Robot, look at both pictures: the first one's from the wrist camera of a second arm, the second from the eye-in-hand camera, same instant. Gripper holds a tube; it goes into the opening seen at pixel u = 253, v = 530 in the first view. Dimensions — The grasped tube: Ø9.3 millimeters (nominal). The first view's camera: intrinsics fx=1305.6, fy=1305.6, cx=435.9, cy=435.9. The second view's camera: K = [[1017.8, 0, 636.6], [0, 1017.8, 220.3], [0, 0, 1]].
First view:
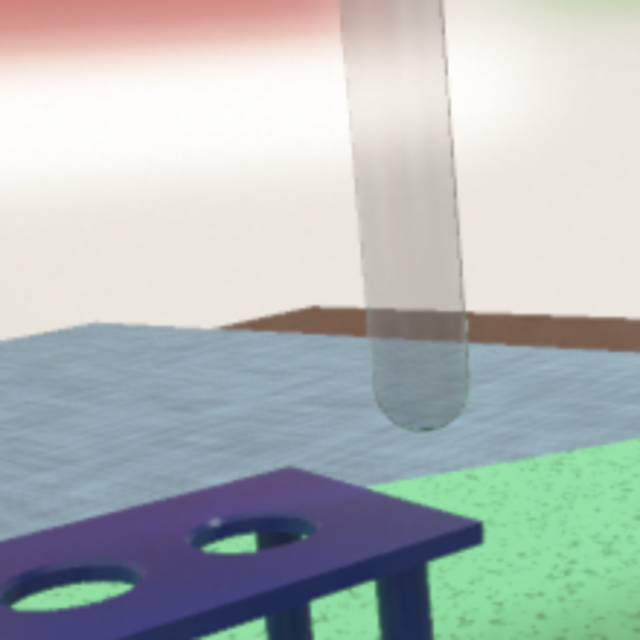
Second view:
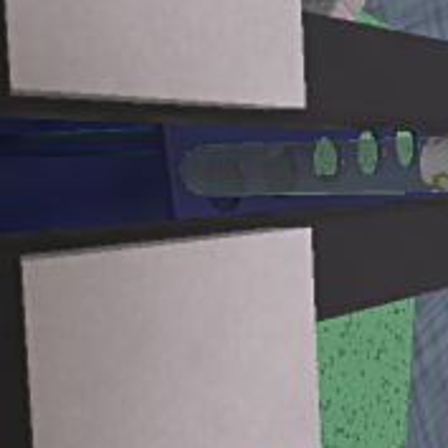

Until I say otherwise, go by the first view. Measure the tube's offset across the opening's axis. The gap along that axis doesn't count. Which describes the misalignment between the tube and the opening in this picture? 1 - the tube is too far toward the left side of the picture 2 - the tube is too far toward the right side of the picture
2

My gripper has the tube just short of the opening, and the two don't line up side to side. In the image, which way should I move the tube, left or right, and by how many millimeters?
Left, 16.8 mm

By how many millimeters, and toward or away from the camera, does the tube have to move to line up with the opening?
5.8 mm toward the camera.

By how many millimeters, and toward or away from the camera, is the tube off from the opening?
5.8 mm away from the camera.

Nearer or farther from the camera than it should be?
farther
